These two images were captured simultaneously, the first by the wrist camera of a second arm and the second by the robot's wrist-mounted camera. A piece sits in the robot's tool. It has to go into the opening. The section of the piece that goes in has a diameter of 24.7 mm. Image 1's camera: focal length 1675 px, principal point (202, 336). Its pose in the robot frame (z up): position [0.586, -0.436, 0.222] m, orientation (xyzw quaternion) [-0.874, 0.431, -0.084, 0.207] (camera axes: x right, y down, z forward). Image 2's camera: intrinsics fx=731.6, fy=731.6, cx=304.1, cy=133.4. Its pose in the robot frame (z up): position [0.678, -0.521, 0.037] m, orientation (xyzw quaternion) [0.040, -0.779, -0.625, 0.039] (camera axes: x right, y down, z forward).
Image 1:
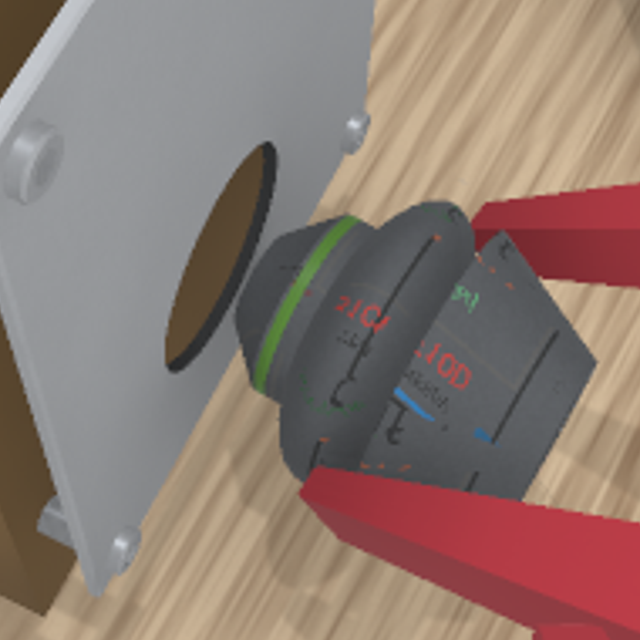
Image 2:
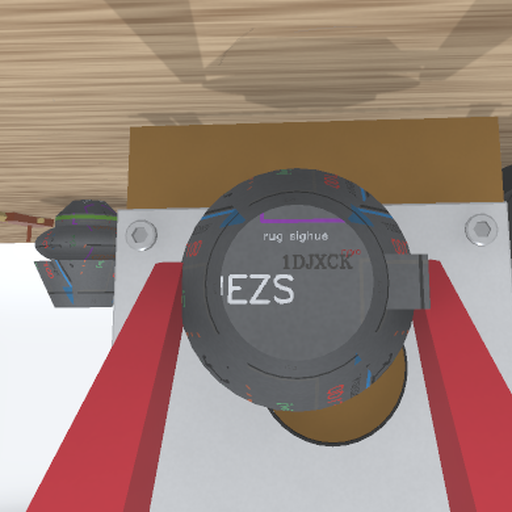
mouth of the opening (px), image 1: (222, 258)
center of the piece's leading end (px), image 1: (261, 279)
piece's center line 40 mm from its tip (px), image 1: (548, 437)
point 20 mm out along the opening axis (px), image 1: (379, 327)
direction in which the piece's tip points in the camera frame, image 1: [-0.85, -0.48, 0.24]
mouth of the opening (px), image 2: (331, 365)
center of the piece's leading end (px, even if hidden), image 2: (297, 289)
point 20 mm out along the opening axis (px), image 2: (326, 376)
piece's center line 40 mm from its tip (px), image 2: (297, 280)
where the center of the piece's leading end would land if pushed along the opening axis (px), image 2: (298, 289)
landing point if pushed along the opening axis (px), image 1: (247, 273)
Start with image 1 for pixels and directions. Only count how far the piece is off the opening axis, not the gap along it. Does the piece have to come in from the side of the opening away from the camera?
Yes
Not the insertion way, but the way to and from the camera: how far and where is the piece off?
15.5 mm too far from the camera
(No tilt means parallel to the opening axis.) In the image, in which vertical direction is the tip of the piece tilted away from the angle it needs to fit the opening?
Up
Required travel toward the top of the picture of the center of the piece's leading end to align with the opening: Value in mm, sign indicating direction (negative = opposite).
0.5
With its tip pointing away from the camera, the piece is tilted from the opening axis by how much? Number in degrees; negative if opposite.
0.9
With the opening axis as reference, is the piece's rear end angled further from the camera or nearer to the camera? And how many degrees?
nearer, 0.9°
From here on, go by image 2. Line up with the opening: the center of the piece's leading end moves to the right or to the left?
right
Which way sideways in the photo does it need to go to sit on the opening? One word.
right
